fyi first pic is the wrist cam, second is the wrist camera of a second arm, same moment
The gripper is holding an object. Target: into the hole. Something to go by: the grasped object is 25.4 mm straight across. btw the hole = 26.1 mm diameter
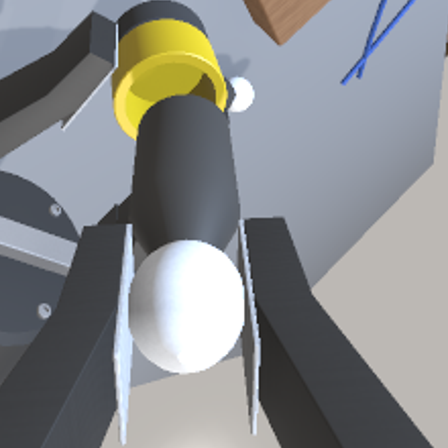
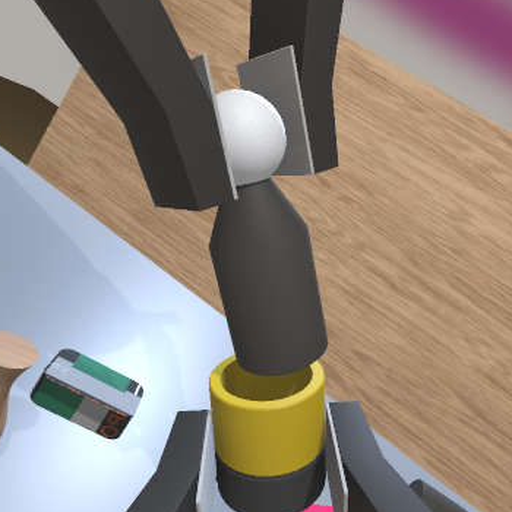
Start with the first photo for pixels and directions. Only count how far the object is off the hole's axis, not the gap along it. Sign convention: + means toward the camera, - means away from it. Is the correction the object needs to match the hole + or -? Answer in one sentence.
The correction is +.

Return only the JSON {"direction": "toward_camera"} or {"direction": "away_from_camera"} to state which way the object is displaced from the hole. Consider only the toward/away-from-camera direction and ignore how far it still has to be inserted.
{"direction": "away_from_camera"}

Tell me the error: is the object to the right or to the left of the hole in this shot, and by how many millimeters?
To the right, 1.4 millimeters

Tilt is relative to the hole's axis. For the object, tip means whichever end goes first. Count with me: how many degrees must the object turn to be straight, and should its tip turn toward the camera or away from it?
5 degrees, toward the camera.

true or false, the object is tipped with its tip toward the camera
false

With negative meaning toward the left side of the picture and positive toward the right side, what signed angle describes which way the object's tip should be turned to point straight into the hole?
-7°

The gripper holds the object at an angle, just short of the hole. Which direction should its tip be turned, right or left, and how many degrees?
Left, 7 degrees

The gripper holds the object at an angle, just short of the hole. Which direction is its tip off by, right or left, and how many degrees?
Right, 7 degrees
